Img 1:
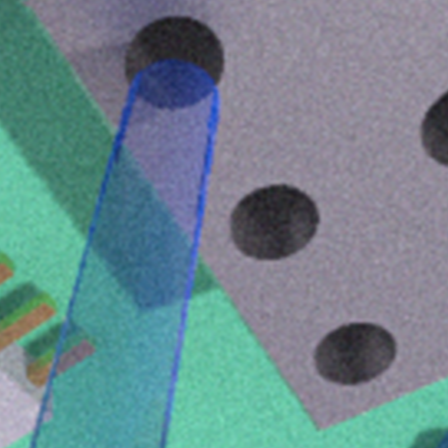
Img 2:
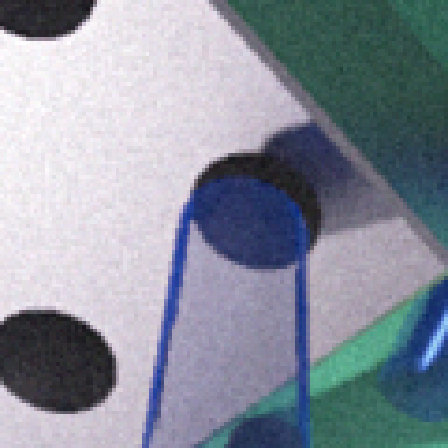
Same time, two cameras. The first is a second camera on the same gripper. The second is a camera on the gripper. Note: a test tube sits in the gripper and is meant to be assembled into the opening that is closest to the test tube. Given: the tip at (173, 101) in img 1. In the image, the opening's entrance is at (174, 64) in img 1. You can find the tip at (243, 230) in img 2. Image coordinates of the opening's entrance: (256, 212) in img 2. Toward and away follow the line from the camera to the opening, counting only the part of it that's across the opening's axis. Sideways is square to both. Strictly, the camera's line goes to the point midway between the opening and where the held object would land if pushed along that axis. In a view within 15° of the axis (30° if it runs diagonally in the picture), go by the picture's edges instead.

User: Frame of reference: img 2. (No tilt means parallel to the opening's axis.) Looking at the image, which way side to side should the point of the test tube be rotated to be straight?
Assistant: Right
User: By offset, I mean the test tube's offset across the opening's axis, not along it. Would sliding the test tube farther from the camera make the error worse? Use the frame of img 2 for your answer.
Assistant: No
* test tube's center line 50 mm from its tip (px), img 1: (120, 346)
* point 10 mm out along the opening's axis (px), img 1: (179, 103)
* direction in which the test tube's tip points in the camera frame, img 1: [0.16, -0.69, 0.71]
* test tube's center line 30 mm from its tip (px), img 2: (232, 386)
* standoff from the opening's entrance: 0.7 cm
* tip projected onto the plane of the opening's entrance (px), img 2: (258, 201)
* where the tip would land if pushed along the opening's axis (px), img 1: (170, 72)
